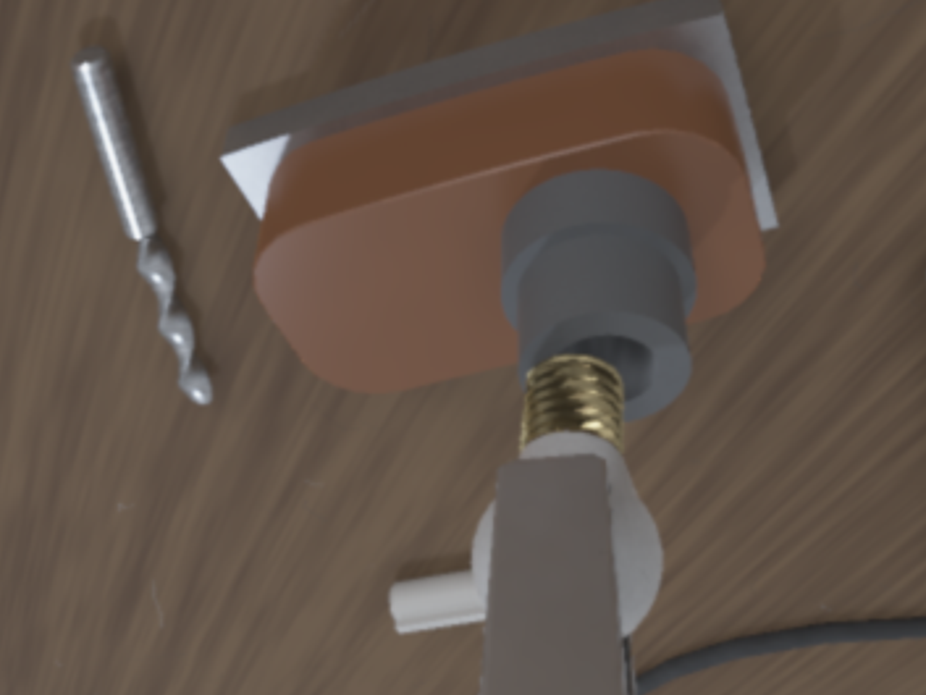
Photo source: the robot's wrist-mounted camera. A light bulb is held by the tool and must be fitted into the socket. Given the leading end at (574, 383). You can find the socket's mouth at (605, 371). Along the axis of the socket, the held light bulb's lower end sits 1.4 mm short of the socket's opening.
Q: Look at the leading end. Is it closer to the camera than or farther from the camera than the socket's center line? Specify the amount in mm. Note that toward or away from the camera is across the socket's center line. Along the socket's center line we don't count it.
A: farther, 0.2 mm
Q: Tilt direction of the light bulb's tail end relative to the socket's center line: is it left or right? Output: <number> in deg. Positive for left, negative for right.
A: 4
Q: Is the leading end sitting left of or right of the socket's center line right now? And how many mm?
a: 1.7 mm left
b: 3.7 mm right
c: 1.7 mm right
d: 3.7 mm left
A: d
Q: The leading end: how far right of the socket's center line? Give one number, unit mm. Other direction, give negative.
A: -3.7
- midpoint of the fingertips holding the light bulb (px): (569, 543)
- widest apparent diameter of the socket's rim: 107 px
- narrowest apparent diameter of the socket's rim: 70 px
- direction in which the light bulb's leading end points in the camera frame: [0.03, -0.87, 0.48]
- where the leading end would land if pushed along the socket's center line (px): (574, 374)
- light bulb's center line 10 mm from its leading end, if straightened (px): (578, 449)
